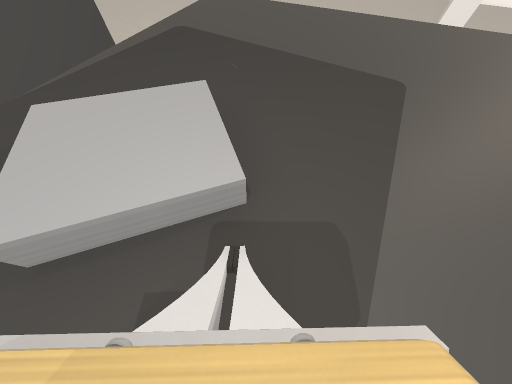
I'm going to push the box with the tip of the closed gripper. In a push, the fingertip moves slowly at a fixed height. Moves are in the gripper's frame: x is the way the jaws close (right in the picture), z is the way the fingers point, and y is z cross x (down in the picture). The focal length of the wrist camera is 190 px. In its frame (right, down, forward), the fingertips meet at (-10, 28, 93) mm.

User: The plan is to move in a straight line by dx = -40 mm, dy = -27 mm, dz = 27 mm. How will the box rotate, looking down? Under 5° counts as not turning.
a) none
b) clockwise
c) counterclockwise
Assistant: a
